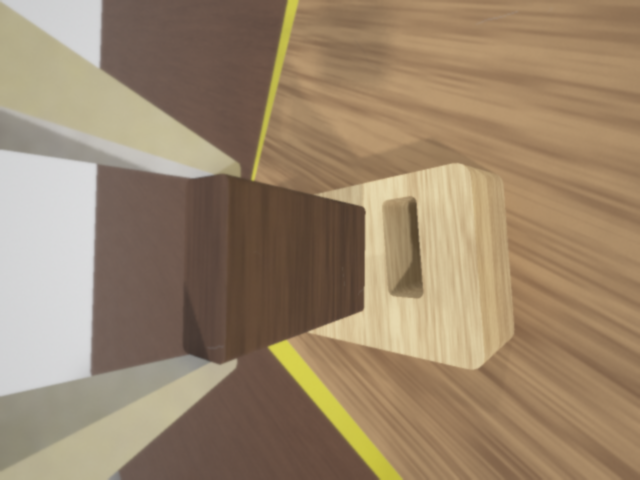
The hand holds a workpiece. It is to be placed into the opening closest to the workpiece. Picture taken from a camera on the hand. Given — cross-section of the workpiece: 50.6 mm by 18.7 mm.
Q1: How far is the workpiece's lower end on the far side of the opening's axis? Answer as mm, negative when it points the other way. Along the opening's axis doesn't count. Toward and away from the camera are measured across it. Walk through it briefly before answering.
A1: Leading end at (348, 258), opening at (401, 247)
Gap along the axis ≈ 30.6 mm
Pushed straight in, it lands at (383, 253)
Its miss has a component of 18.5 px away from the camera
Scale that way ≈ 1.58 px/mm
Offset = 18.5 / 1.58 = 11.7 mm
=> +11.7
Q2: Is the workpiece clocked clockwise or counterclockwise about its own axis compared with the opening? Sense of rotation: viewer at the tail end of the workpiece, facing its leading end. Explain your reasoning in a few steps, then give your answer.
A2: Across its leading end, its midline runs from (347, 310) to (348, 206)
Matched to the opening, that would run from (350, 310) to (345, 206)
So it's rolled about 4° clockwise
=> Clockwise
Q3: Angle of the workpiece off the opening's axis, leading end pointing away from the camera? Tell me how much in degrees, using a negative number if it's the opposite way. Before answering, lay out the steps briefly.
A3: Leading end at (348, 258)
50 mm back along its center line: (280, 262)
If it were straight, that would be at (262, 270)
The difference has a component of 16.5 px towards the camera
At about 1.59 px/mm, that's 16.5 / 1.59 = 10.4 mm
Its tail end leans asin(10.4 / 50) = 12° that way, so its leading end points away from the camera
=> +12
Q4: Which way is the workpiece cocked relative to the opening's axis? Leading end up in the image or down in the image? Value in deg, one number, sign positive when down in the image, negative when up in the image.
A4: +2
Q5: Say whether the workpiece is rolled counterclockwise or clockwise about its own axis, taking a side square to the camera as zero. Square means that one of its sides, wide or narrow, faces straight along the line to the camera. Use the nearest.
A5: Clockwise
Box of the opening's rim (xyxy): [381, 194, 424, 299]
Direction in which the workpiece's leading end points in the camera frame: [0.56, 0.02, 0.83]
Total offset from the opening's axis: 11.8 mm
